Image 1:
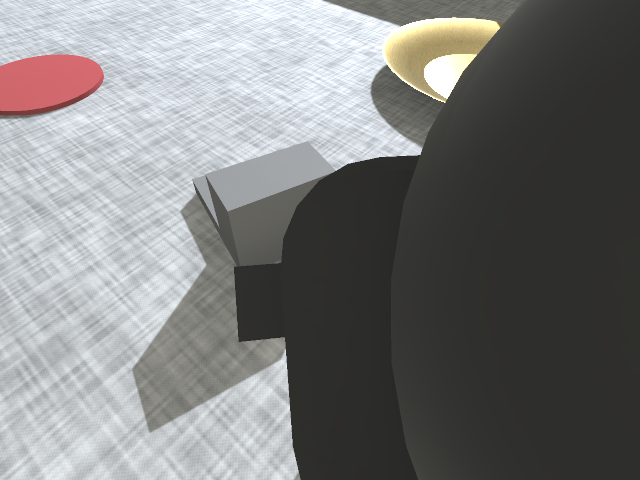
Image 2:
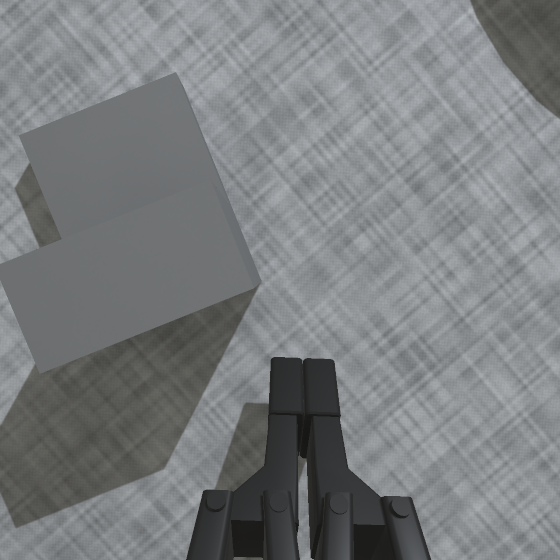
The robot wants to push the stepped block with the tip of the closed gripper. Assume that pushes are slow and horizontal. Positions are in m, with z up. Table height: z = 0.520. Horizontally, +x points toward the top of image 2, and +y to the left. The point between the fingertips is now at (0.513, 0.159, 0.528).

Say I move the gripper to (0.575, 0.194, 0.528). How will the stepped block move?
It slides, and turns counterclockwise by about 35° (seen from above).

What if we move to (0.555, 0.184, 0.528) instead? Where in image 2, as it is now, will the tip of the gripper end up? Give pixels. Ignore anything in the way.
(228, 262)

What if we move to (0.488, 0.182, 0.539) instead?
(231, 466)

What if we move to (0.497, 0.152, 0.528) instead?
(319, 426)
